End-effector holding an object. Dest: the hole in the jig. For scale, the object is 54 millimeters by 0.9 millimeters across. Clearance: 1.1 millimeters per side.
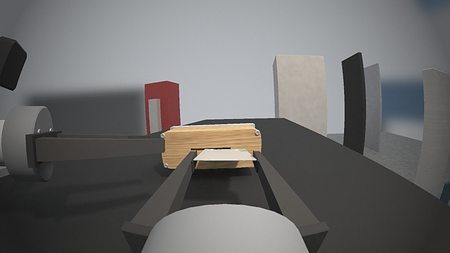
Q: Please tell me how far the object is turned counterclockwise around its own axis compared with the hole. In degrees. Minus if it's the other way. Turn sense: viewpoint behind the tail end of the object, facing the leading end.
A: -2
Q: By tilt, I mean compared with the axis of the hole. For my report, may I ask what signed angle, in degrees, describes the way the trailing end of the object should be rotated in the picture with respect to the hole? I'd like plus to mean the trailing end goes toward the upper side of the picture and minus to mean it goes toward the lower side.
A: -8°
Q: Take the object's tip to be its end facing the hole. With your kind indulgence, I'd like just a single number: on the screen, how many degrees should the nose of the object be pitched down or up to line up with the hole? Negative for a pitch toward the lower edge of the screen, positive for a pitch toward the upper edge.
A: +8°
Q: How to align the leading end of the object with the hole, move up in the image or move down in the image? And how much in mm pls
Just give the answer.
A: 2 mm down
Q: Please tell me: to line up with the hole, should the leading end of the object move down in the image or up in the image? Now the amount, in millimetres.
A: 2 mm down
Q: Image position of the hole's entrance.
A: (210, 149)
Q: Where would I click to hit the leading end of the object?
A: (224, 149)
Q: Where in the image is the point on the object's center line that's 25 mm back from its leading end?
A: (224, 151)
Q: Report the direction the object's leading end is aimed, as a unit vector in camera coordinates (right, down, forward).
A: [0.00, 0.03, 1.00]
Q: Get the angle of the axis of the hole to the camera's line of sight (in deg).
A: 15
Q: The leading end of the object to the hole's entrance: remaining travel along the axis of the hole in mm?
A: Unclear from nearly end-on: probably 0 to 20 mm. A look from the side would settle it.
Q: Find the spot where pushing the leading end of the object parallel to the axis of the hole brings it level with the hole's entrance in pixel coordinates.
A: (224, 148)
